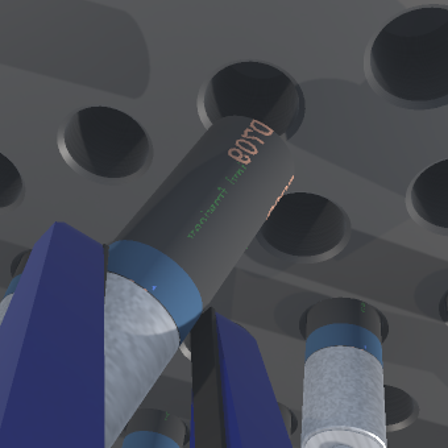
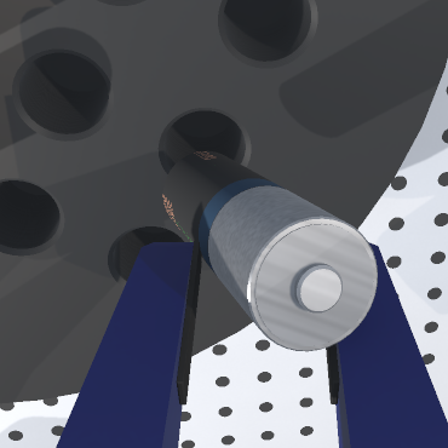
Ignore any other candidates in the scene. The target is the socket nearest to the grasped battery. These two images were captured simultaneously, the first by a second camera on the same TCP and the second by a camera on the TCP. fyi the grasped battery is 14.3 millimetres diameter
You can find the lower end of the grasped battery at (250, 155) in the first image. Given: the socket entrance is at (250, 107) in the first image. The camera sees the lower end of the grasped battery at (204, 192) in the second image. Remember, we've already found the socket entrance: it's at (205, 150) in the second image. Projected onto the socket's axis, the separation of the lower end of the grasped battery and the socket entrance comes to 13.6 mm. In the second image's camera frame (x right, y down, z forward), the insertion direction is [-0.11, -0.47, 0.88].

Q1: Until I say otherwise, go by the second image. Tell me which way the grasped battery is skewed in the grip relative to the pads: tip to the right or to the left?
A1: left

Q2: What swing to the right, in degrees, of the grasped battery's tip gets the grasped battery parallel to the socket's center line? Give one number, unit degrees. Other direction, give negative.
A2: +12

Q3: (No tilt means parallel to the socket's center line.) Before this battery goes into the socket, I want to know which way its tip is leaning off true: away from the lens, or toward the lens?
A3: Away from the lens

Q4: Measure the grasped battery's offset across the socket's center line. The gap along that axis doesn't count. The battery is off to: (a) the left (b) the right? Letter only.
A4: a

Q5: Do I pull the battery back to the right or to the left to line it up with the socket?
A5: right

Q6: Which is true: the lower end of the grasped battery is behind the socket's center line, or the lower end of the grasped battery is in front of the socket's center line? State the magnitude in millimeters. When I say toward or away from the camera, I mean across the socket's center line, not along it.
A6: 1 mm behind

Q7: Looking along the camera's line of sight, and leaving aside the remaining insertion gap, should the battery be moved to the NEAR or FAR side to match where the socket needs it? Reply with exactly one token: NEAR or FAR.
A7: NEAR
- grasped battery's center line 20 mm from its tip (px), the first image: (181, 245)
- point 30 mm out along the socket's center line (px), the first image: (228, 231)
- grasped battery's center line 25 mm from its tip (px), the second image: (246, 227)
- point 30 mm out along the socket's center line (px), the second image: (211, 239)
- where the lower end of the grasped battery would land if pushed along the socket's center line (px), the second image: (202, 156)
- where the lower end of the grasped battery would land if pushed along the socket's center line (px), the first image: (258, 105)

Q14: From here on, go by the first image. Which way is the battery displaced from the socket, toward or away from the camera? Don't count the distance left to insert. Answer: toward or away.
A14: toward
